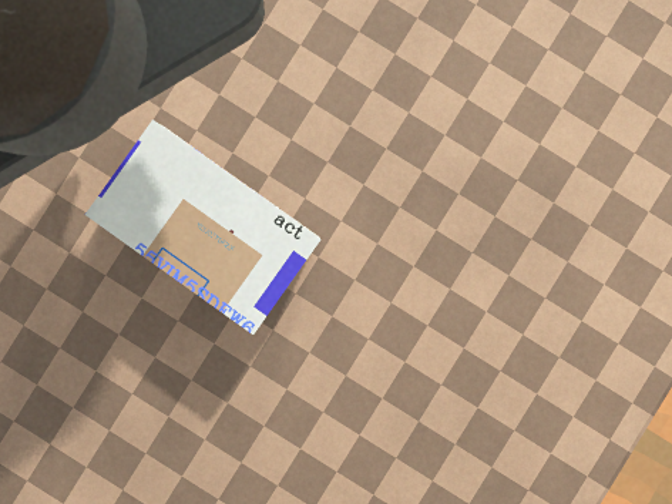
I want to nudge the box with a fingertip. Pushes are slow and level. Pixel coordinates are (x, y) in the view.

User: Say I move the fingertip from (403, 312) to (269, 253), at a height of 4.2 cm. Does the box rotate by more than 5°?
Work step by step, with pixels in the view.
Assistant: In the view, it goes mostly left.
The center of mass is at (207, 226).
The push's line passes through the center of mass.
Pushing left, through the center of mass, slides it with almost no turn.
Answer: No
